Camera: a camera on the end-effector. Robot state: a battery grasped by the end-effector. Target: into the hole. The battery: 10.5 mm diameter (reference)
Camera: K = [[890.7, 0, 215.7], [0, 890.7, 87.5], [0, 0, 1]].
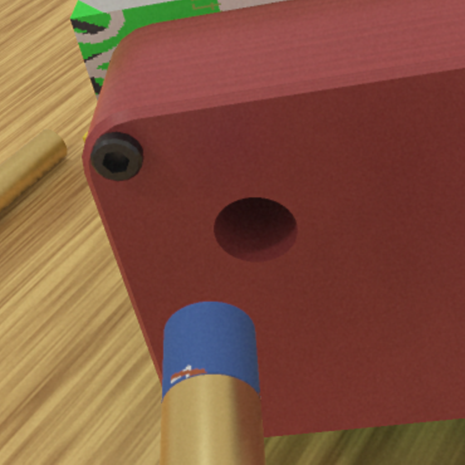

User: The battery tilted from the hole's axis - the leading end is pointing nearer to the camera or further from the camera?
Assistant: Nearer

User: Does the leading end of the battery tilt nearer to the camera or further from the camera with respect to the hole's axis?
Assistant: Nearer

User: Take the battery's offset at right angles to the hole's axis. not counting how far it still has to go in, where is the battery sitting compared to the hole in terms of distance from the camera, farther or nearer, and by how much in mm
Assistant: farther, 1.3 mm

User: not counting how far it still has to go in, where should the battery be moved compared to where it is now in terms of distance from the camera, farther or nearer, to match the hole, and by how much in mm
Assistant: nearer, 1.3 mm

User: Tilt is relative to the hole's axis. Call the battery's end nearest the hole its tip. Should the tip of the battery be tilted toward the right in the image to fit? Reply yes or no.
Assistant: yes

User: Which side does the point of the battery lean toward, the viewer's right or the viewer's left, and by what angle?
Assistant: The viewer's left, 4°
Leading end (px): [209, 330]
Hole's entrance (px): [255, 230]
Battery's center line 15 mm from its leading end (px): [212, 446]
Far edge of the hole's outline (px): [253, 261]
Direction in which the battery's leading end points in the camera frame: [-0.02, -0.55, 0.84]
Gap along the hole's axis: 16.6 mm
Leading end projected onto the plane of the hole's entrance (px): [217, 235]
